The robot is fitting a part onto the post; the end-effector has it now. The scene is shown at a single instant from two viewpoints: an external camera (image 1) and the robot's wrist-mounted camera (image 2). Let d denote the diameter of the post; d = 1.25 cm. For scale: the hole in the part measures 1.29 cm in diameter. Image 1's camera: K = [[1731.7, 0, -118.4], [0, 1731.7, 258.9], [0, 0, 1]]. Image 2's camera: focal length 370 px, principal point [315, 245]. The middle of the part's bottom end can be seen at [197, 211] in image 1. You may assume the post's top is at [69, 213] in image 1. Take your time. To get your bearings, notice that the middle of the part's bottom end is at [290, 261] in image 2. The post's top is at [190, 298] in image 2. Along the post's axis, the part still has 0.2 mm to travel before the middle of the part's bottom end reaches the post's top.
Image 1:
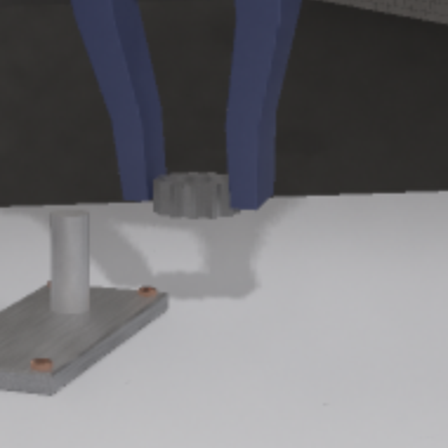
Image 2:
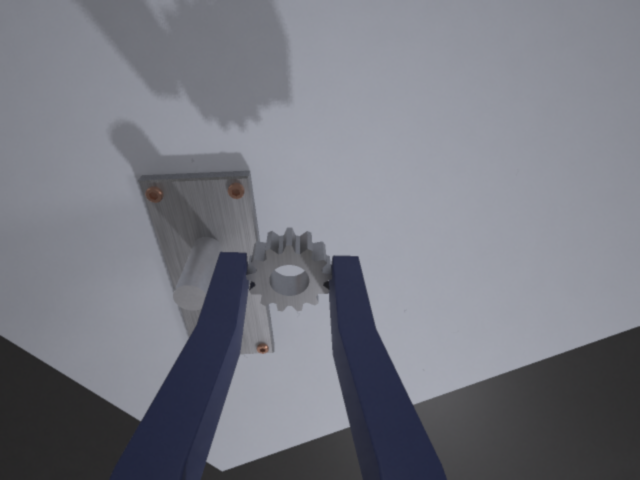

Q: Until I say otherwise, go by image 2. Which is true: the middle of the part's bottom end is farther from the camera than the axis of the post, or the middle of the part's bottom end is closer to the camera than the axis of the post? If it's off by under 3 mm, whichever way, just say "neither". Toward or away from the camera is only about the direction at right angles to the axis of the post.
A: closer
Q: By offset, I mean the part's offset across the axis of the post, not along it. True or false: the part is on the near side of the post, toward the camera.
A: True
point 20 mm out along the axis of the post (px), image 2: [175, 341]
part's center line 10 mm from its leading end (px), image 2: [289, 280]
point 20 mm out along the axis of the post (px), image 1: [69, 150]
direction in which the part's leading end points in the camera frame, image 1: [0.03, 0.98, 0.22]
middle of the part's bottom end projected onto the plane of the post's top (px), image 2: [290, 261]
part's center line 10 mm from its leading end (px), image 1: [198, 179]
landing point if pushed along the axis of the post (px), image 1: [197, 211]
